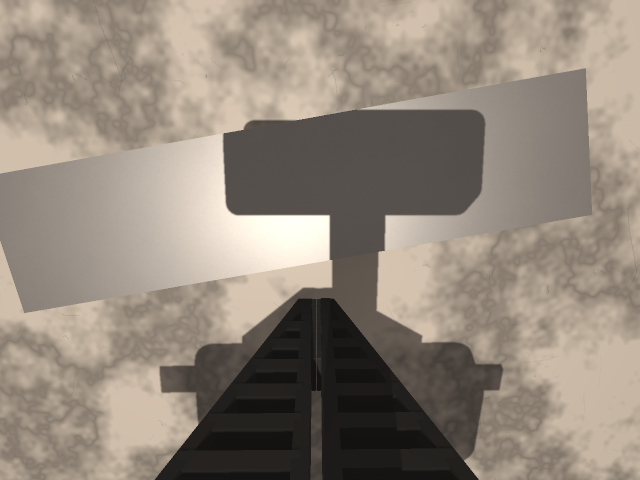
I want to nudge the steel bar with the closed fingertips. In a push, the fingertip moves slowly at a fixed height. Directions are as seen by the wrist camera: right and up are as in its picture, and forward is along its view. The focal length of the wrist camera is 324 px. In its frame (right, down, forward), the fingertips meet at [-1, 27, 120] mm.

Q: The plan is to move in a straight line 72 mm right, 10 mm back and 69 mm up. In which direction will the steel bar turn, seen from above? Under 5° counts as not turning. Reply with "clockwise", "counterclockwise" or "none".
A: counterclockwise

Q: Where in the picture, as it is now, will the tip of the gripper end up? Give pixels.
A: [526, 117]

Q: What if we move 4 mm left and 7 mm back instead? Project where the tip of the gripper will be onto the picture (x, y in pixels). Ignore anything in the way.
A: [304, 318]

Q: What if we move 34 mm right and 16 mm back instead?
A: [422, 325]

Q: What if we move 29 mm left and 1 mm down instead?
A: [237, 316]
